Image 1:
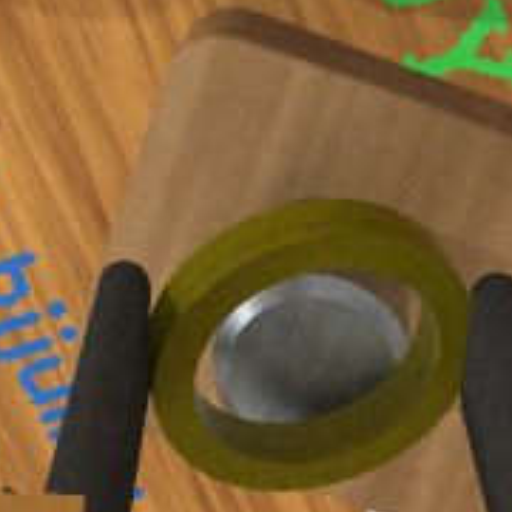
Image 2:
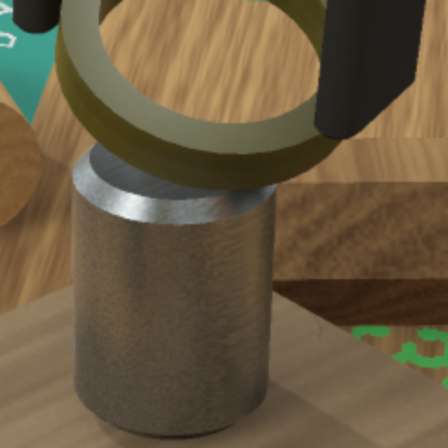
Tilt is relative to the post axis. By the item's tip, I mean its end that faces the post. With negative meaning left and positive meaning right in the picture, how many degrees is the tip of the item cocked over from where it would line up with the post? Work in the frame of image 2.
-8°
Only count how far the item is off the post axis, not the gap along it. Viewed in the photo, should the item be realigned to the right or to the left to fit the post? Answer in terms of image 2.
Left
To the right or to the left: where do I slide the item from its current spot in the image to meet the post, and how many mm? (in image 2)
To the left, 3.5 mm
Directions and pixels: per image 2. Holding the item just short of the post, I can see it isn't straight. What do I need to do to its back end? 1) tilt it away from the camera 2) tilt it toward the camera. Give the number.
1
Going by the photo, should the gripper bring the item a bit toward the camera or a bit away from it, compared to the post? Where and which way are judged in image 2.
A bit toward the camera, 8.2 mm.
